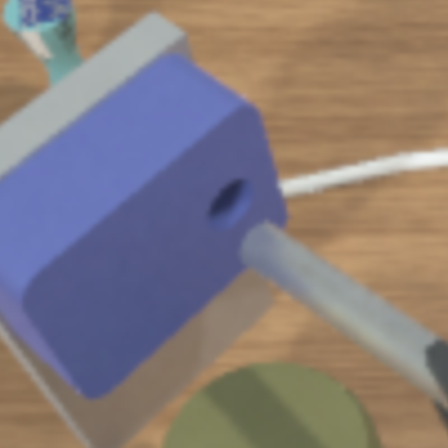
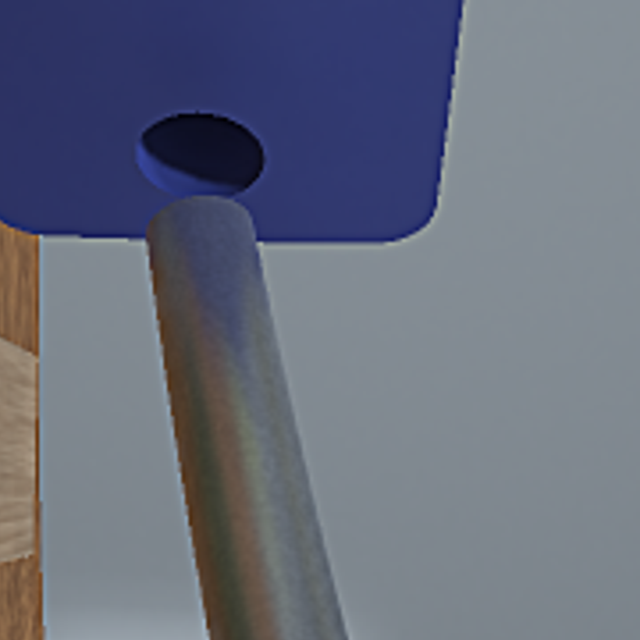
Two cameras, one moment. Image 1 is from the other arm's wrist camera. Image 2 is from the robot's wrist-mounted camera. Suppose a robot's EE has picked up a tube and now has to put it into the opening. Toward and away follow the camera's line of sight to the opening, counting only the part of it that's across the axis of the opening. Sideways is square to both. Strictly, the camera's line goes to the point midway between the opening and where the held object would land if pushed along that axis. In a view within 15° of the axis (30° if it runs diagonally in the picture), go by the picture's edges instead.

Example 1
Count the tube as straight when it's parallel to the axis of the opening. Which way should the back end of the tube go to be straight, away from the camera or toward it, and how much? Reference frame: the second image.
Away from the camera, 2 degrees.
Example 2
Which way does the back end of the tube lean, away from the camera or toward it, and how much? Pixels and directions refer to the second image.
Toward the camera, 2 degrees.
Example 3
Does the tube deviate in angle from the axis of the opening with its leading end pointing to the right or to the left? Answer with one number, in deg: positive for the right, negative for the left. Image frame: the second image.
-10
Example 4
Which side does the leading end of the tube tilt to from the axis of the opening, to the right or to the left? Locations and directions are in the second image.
left
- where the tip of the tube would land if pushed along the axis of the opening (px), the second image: [206, 135]
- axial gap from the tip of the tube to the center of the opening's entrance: 14.9 mm
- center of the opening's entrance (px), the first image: [230, 205]
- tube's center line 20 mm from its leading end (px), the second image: [226, 379]
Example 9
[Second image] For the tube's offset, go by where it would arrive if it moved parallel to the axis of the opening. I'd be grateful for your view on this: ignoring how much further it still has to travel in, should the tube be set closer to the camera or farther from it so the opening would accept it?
farther
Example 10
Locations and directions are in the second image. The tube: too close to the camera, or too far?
Too close
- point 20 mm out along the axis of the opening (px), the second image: [191, 290]
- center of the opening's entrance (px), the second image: [200, 158]
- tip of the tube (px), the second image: [199, 232]
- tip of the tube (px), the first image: [259, 244]
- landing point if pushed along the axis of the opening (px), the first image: [218, 213]
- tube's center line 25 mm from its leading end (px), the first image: [326, 290]
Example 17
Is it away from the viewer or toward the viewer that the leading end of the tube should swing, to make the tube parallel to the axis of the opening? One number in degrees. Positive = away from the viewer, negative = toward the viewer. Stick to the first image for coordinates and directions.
-10
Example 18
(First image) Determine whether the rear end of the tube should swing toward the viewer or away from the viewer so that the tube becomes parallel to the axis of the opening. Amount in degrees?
10° away
